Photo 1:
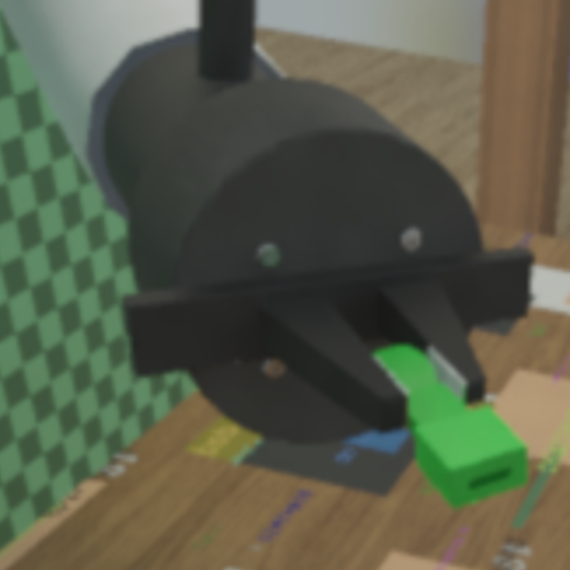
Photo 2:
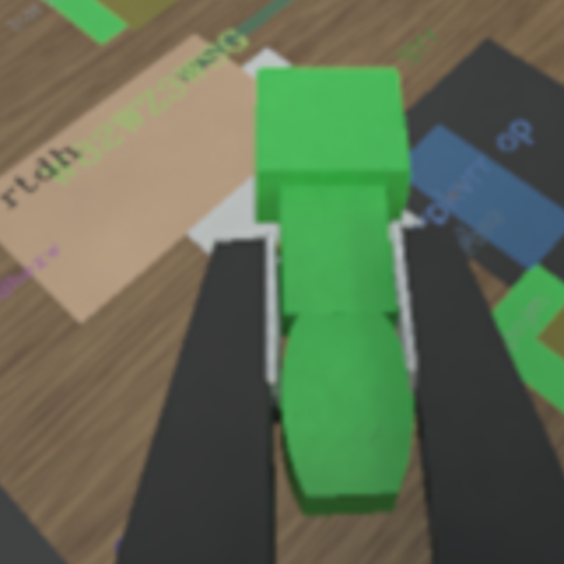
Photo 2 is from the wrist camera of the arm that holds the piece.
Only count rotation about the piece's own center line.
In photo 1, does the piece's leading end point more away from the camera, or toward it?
Toward
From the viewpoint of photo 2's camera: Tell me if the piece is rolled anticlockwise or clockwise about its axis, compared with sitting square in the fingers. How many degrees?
Clockwise, 6.1°
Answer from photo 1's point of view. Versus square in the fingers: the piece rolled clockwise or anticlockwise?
Anticlockwise
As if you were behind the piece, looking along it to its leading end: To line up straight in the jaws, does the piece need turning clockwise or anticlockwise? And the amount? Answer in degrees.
Anticlockwise, 6.1°
